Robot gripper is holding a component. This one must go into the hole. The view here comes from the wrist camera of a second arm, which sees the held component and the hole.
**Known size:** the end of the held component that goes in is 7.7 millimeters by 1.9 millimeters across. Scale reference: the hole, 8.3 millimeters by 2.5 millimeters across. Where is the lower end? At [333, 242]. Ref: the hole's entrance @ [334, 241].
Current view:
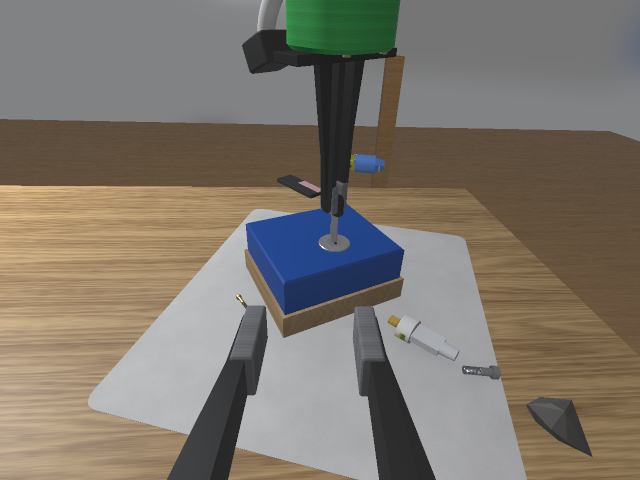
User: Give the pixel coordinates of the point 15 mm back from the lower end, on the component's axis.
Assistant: [333, 226]
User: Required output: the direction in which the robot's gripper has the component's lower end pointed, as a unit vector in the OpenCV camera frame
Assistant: [-0.01, 0.91, 0.42]
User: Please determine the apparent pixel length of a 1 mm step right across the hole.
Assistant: 1.1
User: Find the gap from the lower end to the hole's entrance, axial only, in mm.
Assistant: 0
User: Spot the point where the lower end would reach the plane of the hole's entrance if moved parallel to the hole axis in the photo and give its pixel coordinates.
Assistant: [333, 242]
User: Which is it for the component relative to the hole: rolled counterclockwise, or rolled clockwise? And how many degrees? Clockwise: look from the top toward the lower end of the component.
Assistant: Hard to tell from this view: somewhere between 23.0 degrees clockwise and 26.0 degrees counterclockwise. I'd look again from closer, or from another side.
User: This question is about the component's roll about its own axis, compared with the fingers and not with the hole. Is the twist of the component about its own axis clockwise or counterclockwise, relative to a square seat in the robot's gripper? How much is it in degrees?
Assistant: Can't tell exactly from this view: probably between 9.0 degrees clockwise and 41.0 degrees counterclockwise. I'd look again from closer, or from another side.
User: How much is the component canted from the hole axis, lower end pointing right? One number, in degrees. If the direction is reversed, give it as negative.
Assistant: +2.0
